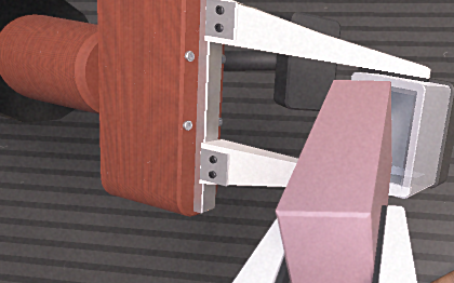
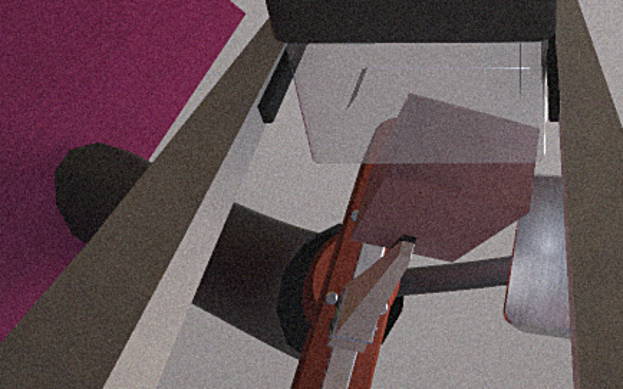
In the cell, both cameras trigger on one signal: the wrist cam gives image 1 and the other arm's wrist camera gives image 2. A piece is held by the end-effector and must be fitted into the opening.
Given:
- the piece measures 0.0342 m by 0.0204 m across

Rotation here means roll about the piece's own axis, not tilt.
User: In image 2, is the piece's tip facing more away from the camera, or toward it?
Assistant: Toward
